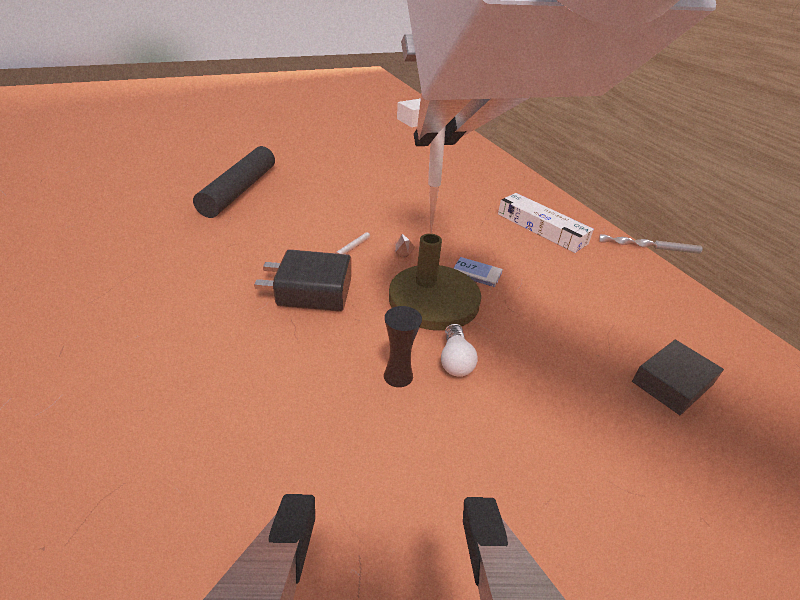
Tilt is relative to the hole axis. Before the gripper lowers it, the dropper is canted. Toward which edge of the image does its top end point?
Left
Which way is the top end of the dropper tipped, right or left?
It's tipped left.
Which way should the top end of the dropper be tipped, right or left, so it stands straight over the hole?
It should be tipped right.
